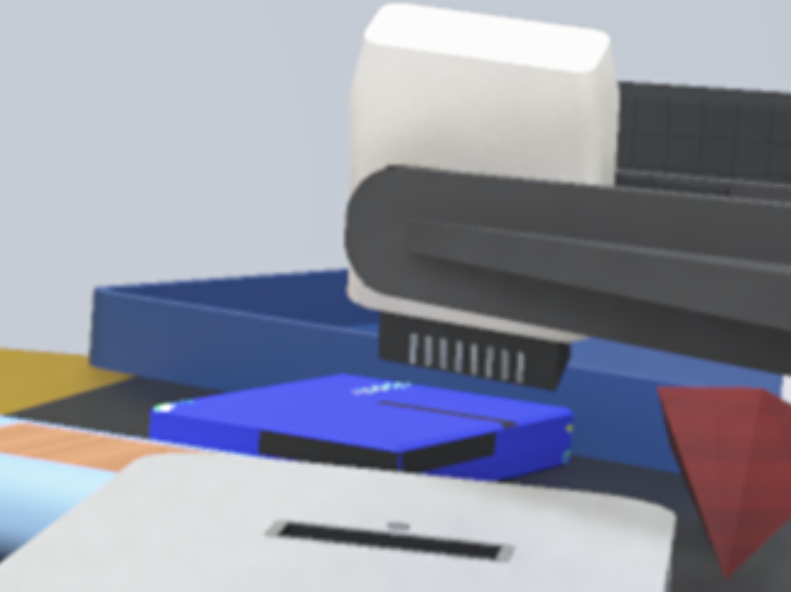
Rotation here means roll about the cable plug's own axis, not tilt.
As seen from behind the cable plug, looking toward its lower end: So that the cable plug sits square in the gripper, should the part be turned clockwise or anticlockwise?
clockwise
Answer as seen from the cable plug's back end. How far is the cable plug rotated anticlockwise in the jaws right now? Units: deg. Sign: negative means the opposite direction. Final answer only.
27.7
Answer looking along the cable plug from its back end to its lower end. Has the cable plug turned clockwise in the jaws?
no
